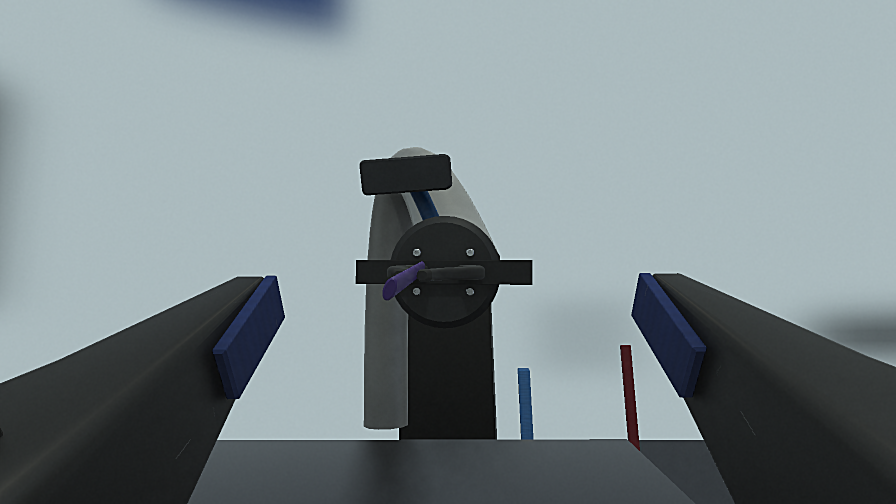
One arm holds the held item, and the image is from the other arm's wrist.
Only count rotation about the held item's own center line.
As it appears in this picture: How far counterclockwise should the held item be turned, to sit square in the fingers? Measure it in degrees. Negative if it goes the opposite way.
21
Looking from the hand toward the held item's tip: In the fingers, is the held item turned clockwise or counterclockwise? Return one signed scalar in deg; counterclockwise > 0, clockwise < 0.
21
